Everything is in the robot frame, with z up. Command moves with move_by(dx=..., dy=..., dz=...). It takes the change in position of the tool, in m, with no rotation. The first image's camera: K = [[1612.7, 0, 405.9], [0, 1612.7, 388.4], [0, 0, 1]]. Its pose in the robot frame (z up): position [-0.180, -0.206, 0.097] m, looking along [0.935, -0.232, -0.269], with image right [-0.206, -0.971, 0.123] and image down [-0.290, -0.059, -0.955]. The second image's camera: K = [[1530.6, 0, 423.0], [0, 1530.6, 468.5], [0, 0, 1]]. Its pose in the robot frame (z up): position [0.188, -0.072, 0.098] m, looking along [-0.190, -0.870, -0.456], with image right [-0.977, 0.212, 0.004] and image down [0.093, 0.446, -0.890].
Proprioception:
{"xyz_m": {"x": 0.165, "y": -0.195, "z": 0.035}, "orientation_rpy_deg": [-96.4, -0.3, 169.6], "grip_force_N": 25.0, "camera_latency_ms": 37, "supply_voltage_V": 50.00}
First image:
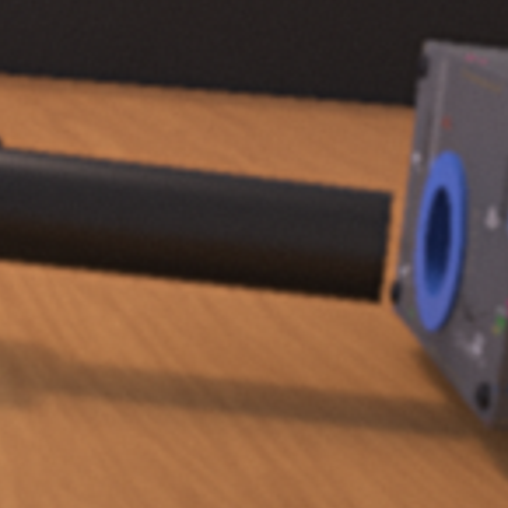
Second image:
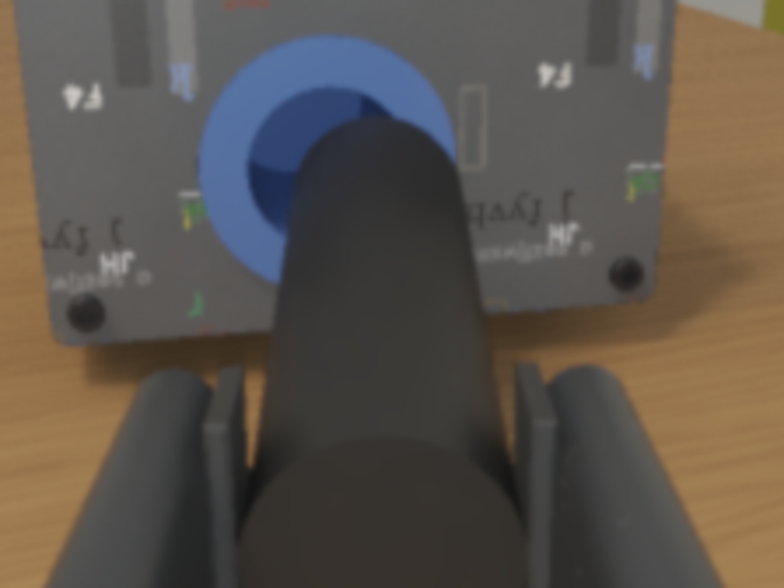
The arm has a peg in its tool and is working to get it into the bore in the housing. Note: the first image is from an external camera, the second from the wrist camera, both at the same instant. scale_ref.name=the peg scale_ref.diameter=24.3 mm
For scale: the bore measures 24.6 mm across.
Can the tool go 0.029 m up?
move_by(dx=0.000, dy=0.000, dz=0.029)
